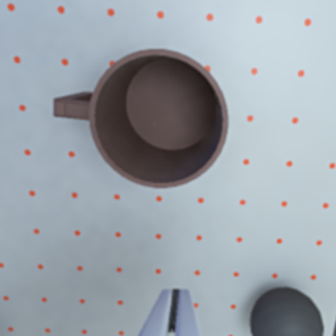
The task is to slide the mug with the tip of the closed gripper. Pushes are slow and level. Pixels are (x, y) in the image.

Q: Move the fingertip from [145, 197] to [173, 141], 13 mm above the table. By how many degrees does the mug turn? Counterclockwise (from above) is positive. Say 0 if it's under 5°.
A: 18
